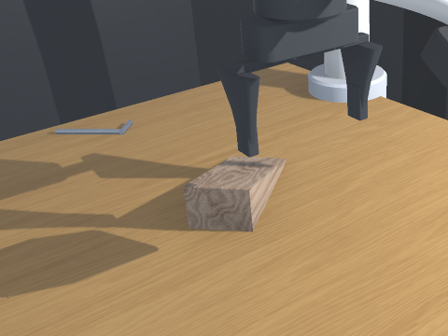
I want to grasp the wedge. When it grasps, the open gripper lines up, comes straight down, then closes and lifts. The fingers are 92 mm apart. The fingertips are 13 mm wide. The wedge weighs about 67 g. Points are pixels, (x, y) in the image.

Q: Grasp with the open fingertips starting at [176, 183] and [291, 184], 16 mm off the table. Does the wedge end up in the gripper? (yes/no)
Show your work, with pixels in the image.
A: Way in: clear.
The fingers overlap it by 10 mm from their tips.
Width at the pads: 49 mm
Once gripped, the pads press on it about 5° from head-on.
Weight: about 67 g
Center of mass: [235, 188], 1 mm horizontally from the middle of where it's gripped
The pads can hold that.
Answer: yes
